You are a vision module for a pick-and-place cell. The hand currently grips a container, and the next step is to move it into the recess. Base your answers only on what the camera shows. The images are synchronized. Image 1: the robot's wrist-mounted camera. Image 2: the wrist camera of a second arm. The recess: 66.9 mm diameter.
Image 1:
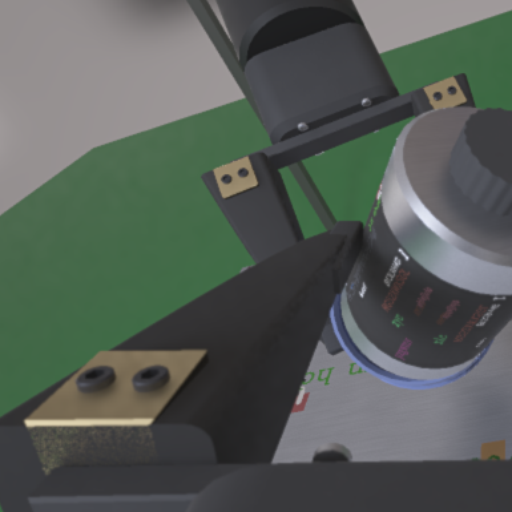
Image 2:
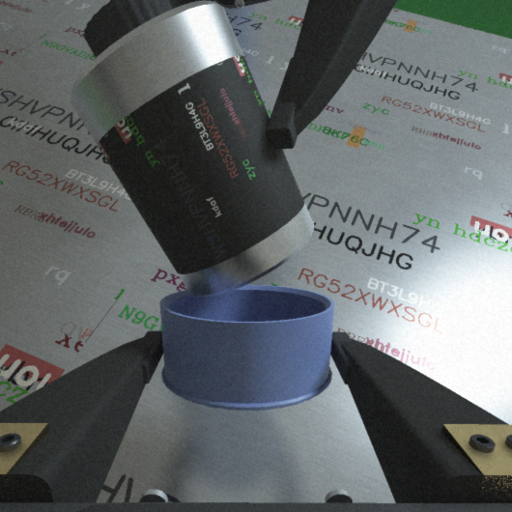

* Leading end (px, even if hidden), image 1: (417, 308)
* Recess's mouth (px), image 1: (416, 296)
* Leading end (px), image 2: (250, 260)
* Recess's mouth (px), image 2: (247, 299)
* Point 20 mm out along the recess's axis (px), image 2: (247, 252)
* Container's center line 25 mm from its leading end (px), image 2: (223, 206)
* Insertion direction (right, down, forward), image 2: [-0.01, 0.94, 0.33]
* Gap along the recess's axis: 15.9 mm
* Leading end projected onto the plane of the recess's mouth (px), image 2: (250, 296)
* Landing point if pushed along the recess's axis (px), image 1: (420, 314)
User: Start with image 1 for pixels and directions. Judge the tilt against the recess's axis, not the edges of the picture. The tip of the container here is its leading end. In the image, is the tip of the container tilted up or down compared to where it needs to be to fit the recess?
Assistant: down
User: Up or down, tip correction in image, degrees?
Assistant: Up 20°
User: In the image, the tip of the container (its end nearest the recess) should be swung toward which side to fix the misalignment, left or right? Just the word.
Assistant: right
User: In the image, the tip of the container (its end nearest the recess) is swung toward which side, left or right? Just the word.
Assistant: left
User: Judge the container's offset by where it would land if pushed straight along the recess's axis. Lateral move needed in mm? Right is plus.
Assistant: -2.1 mm
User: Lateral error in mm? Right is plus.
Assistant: 2.1 mm
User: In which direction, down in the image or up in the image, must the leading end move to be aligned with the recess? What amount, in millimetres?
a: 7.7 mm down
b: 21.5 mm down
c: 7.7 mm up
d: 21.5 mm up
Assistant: c
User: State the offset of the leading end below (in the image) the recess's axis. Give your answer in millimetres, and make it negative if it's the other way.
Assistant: 7.7
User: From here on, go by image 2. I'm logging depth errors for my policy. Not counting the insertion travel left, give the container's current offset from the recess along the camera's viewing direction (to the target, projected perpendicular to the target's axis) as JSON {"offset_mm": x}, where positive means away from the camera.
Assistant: {"offset_mm": 7.9}
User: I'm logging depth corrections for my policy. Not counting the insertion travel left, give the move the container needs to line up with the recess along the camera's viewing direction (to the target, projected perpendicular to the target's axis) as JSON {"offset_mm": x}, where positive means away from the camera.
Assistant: {"offset_mm": -7.9}
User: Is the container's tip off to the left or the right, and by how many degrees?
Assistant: The right, 27°
